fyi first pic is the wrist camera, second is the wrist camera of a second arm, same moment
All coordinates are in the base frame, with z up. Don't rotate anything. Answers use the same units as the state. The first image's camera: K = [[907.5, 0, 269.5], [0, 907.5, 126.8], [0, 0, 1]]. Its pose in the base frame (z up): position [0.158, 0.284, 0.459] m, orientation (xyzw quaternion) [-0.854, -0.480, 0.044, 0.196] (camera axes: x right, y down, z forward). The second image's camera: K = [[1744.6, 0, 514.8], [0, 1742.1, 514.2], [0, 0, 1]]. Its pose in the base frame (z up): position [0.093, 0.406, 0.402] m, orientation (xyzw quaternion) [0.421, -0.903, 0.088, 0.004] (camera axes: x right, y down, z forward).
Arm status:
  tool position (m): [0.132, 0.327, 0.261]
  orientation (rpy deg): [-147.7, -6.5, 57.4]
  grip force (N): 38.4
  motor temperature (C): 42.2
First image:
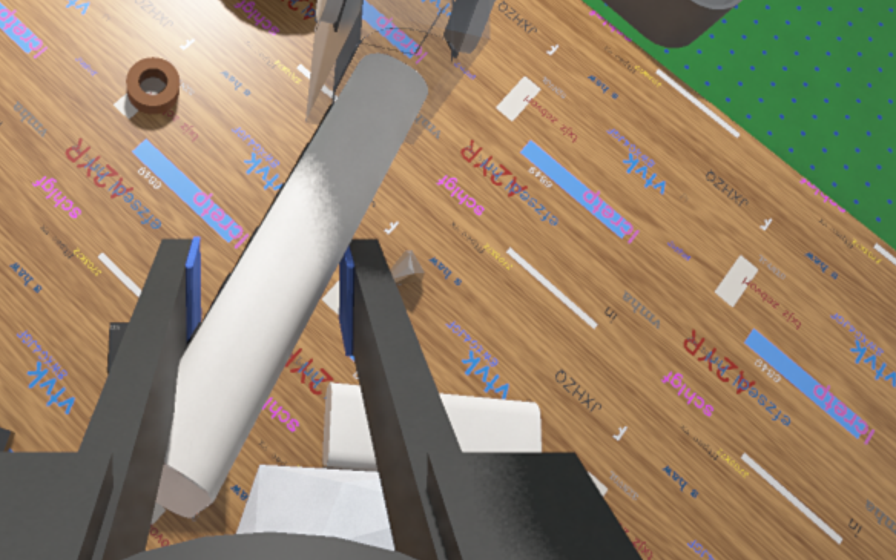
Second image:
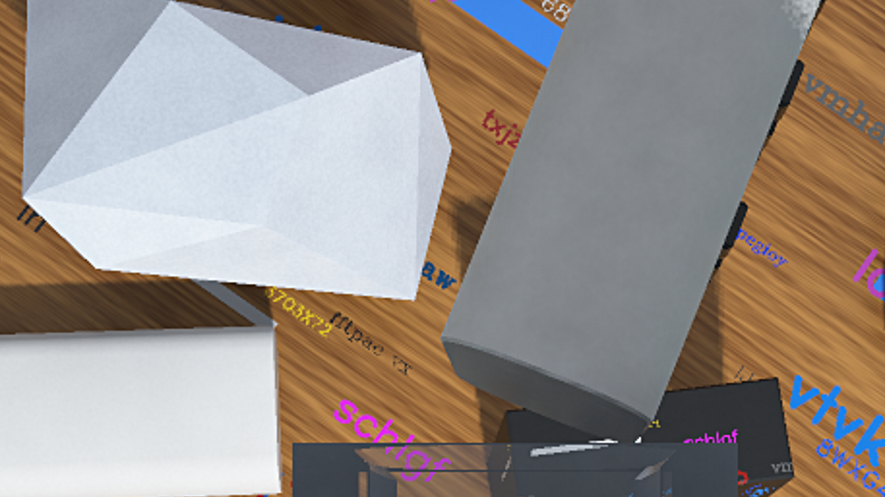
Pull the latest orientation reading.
[-147.7, -6.5, 57.4]
